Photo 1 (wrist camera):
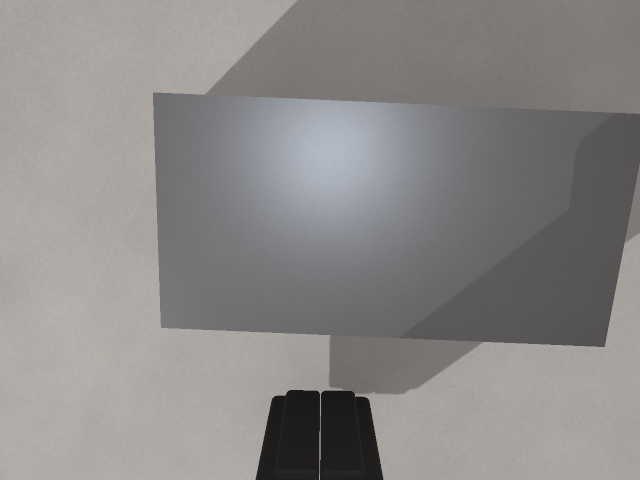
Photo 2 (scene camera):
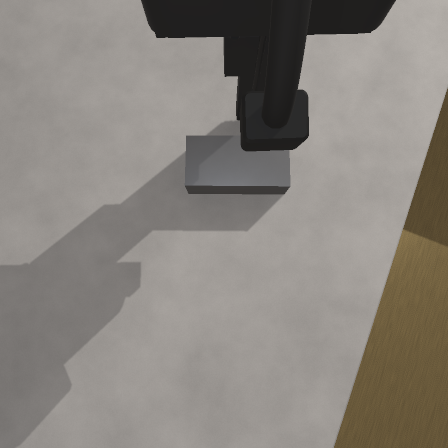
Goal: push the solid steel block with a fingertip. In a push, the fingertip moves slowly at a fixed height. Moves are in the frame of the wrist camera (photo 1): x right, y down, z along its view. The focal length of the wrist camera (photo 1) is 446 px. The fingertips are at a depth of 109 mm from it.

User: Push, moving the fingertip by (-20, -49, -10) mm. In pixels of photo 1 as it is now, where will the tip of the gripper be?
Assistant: (231, 221)

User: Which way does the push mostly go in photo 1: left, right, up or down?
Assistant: up

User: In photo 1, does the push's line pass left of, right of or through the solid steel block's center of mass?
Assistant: Left of it

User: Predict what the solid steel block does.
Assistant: It slides, and turns clockwise by about 30° (seen from above).

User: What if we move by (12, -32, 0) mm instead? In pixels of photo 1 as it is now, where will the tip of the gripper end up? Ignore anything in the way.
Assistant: (370, 293)

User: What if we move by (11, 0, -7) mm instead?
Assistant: (369, 437)

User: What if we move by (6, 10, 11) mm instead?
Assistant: (343, 445)

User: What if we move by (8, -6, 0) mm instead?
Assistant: (351, 401)
